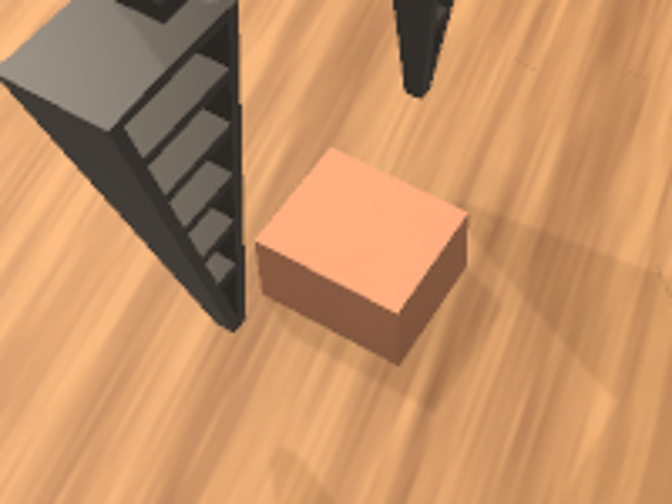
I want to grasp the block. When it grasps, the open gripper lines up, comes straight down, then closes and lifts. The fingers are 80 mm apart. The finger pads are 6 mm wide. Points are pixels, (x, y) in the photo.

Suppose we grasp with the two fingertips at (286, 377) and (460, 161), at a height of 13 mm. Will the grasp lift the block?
Yes.
